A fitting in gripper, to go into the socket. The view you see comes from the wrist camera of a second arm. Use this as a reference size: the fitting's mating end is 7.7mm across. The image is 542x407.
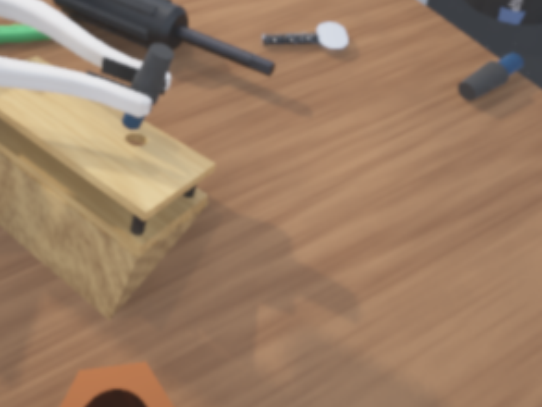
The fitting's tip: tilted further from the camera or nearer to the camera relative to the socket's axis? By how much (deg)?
8° further
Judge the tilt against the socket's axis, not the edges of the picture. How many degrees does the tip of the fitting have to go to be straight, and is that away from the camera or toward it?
8°, toward the camera
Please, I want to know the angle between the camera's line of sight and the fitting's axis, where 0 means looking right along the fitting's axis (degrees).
51
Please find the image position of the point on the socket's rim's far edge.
(137, 133)
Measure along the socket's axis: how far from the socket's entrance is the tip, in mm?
6 mm
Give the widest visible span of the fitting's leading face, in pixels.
20
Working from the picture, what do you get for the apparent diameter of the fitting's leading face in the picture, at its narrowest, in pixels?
13
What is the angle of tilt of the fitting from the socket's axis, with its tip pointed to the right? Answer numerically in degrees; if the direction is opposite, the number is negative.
-10
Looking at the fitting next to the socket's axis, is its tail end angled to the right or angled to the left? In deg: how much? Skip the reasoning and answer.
10° right
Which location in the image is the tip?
(130, 123)
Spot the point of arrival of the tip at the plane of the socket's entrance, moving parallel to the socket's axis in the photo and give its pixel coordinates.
(128, 135)
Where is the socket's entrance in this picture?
(136, 139)
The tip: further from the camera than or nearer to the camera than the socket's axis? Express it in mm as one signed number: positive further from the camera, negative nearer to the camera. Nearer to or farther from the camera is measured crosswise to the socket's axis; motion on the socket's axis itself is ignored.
1
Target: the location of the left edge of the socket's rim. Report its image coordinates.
(125, 137)
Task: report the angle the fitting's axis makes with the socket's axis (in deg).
13
